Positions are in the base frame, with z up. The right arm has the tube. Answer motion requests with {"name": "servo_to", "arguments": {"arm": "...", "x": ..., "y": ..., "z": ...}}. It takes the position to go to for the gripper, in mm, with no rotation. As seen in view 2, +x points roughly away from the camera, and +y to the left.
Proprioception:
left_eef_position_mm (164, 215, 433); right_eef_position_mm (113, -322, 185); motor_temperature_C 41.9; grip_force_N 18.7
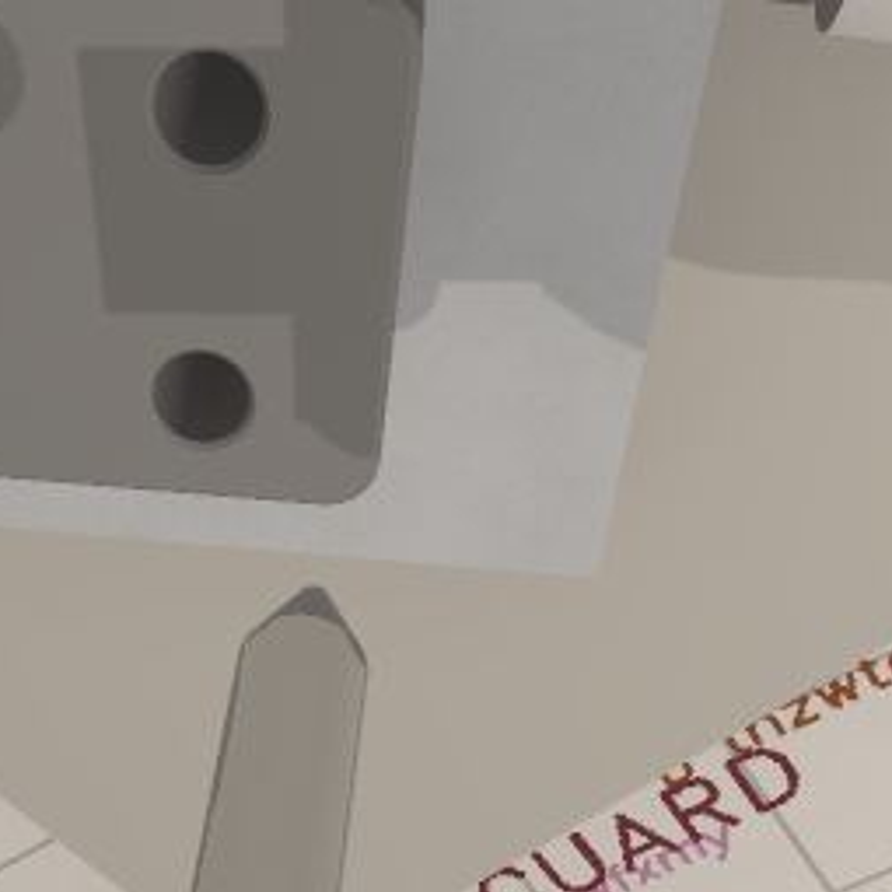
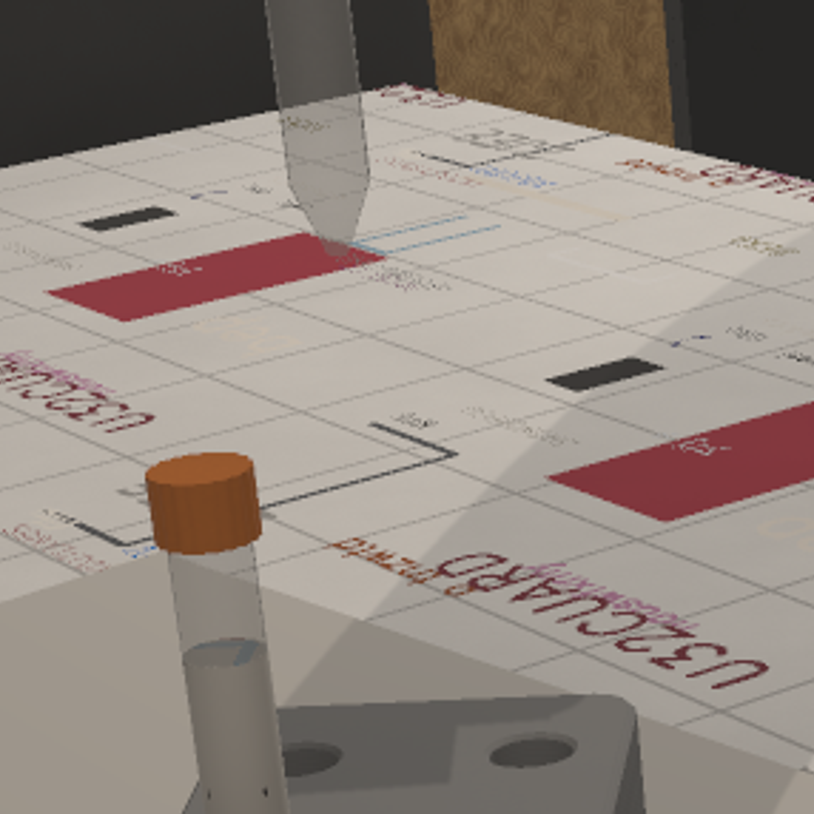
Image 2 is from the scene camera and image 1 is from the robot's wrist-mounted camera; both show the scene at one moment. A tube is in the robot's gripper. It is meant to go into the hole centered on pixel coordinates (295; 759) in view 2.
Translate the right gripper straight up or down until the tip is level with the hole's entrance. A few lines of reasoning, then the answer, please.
Now at (113, -322, 185)
Move by (0, 0, -58)
x: 113 + 0 = 113
y: -322 + 0 = -322
z: 185 - 58 = 127
Final answer: {"name": "servo_to", "arguments": {"arm": "right", "x": 113, "y": -322, "z": 127}}
